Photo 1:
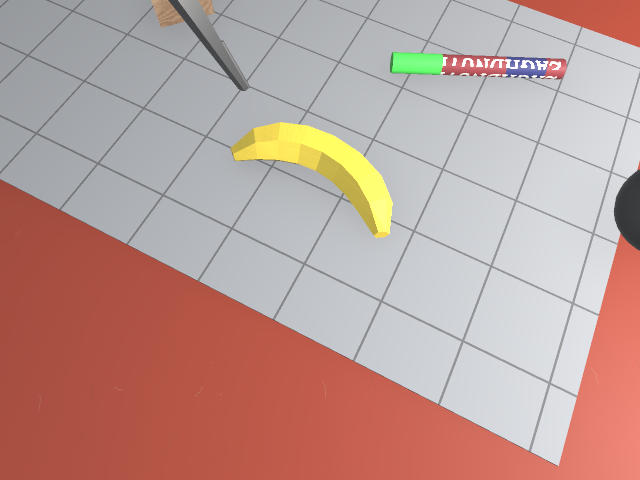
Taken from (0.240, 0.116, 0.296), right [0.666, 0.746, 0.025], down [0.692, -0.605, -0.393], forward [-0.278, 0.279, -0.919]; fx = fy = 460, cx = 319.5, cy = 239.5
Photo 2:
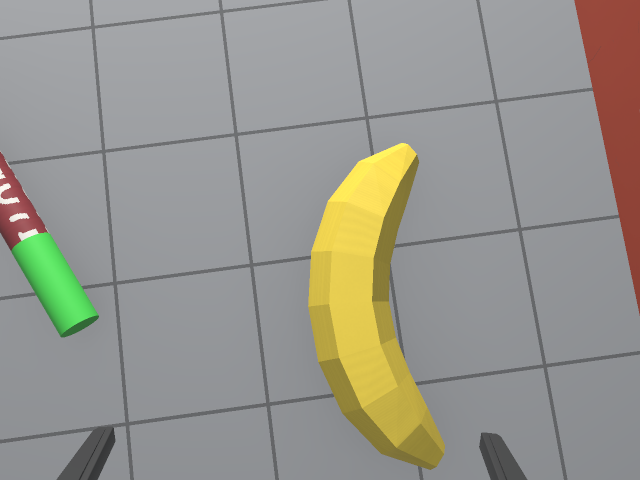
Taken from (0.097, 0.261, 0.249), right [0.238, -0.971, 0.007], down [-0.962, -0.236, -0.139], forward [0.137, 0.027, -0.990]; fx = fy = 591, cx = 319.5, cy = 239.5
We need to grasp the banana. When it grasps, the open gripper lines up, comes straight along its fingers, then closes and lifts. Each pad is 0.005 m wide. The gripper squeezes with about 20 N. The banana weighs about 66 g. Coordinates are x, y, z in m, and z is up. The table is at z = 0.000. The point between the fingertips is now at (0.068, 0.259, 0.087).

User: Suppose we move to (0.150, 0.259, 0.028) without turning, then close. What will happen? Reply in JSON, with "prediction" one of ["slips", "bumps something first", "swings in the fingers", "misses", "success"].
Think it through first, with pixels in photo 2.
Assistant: Open fingertips: (229, 187) and (480, 192)
Their height above the table: 0.028 m
Way in: clear.
Between the pads: nothing. They close 0.001 m to the side of it.
Answer: {"prediction": "misses"}

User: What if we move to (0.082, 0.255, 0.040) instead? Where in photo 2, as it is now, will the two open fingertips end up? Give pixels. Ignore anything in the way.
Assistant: (183, 369) and (461, 373)

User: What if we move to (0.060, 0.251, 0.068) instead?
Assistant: (155, 455) and (482, 460)

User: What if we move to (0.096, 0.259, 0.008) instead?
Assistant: (201, 325) and (439, 329)

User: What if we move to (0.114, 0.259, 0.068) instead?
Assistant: (179, 269) and (492, 275)

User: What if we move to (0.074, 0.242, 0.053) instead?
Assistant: (207, 406) and (506, 411)

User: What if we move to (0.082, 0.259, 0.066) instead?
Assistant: (151, 374) and (469, 379)
